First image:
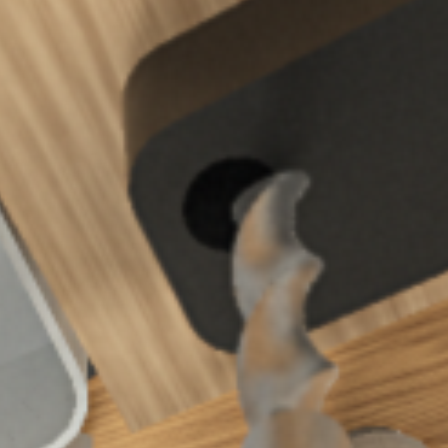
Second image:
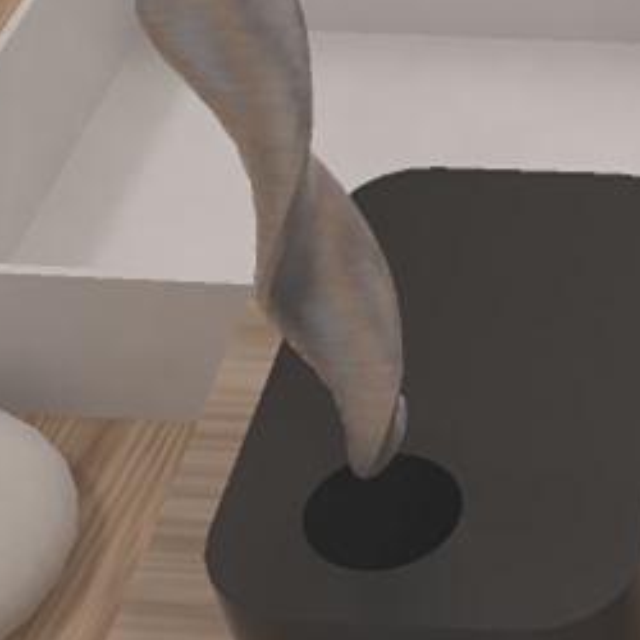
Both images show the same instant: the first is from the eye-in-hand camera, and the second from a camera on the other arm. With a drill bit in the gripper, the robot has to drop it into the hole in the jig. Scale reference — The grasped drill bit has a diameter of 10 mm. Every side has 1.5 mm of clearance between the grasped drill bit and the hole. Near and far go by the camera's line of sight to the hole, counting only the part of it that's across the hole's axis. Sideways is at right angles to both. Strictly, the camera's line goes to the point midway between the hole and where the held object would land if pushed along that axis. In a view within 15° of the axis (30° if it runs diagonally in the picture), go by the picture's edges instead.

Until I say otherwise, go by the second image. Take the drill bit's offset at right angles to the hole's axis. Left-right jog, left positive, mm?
1 mm

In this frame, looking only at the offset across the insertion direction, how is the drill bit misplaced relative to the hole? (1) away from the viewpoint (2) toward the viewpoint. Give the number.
1

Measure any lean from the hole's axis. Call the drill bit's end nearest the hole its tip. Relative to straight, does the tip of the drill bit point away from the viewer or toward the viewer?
away

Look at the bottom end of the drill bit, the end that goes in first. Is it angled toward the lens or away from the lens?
away

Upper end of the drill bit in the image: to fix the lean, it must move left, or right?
right

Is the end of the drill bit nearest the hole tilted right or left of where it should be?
right

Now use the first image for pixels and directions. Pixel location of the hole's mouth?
[233, 205]

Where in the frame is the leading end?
[270, 195]

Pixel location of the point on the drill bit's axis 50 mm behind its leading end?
[288, 388]

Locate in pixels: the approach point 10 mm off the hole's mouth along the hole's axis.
[240, 238]

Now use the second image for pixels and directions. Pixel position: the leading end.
[377, 431]

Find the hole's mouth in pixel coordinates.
[382, 510]

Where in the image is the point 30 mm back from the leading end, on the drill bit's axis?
[269, 141]

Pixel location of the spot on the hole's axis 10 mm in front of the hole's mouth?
[359, 423]

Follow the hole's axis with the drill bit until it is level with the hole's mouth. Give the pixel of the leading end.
[386, 466]

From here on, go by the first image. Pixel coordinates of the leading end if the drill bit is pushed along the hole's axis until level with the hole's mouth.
[267, 182]

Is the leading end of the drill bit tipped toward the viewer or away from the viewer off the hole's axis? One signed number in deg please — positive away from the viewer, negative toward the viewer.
2.4

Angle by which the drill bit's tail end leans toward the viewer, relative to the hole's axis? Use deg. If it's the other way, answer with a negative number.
2.4
